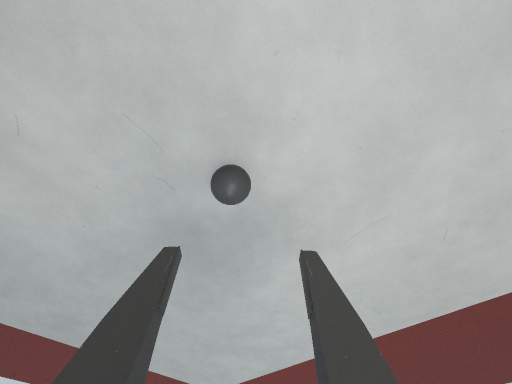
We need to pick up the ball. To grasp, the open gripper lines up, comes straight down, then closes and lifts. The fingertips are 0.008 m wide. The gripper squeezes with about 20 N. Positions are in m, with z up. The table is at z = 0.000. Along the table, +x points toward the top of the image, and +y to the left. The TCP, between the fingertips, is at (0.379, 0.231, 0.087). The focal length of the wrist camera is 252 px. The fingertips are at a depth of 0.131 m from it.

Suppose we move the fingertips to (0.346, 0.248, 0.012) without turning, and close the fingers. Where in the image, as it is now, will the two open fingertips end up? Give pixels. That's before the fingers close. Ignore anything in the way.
(188, 206) and (262, 208)

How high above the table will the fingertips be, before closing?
0.012 m

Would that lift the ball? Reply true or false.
false

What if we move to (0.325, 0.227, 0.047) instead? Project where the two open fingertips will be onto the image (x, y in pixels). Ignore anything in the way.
(210, 256) and (290, 259)

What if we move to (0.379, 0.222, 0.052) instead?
(208, 207) and (306, 210)

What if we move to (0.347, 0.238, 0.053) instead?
(190, 242) and (278, 245)
